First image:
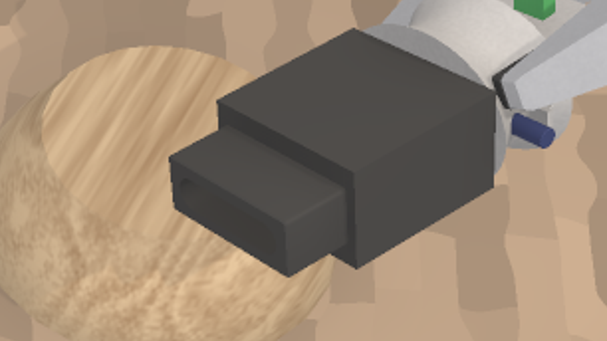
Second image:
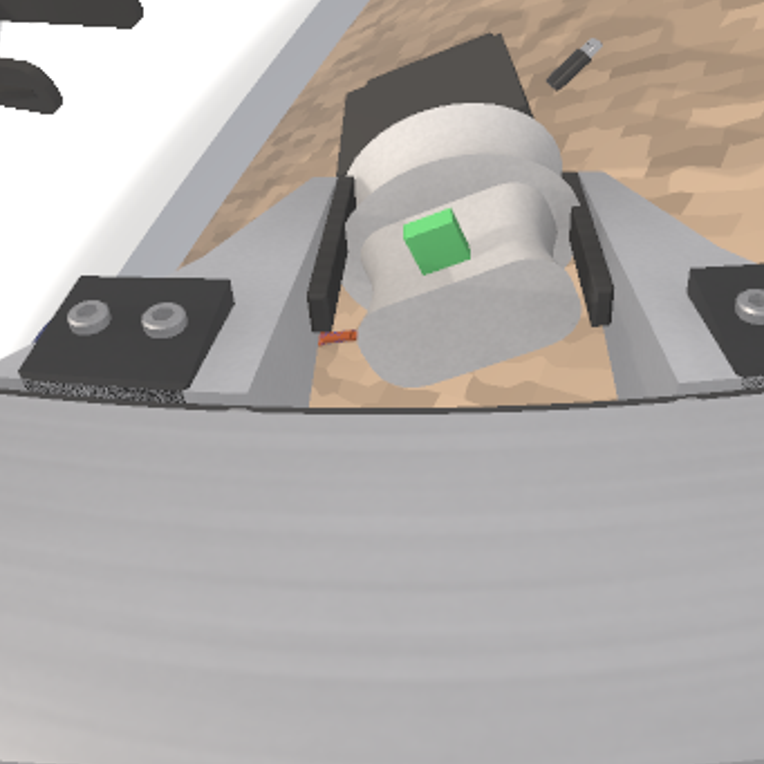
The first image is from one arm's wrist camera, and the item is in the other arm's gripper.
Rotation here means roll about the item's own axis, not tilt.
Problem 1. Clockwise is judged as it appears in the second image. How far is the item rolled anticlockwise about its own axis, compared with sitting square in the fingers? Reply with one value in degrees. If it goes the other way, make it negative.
20
